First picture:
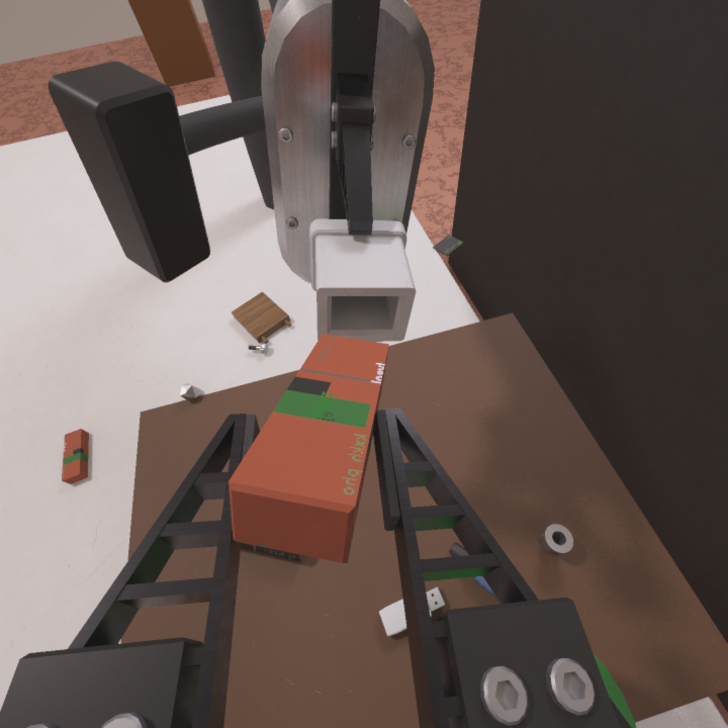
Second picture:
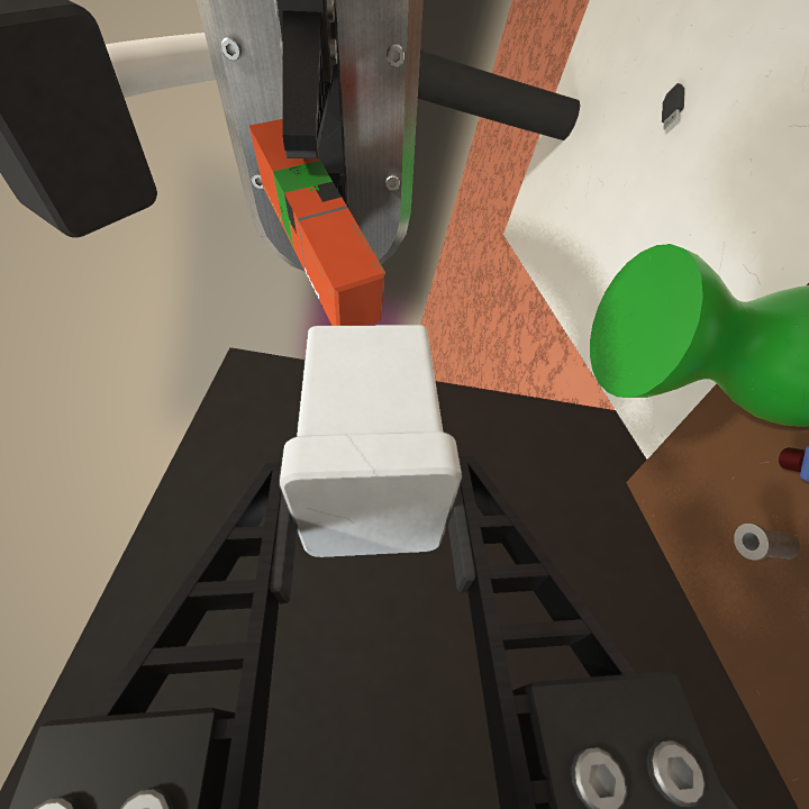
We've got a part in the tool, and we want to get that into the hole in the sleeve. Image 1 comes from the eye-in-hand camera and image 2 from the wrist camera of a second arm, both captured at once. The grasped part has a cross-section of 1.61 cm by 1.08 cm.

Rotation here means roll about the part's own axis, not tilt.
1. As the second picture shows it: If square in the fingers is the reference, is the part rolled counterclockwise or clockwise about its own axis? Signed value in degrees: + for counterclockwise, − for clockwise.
4
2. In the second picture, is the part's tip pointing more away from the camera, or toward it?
toward
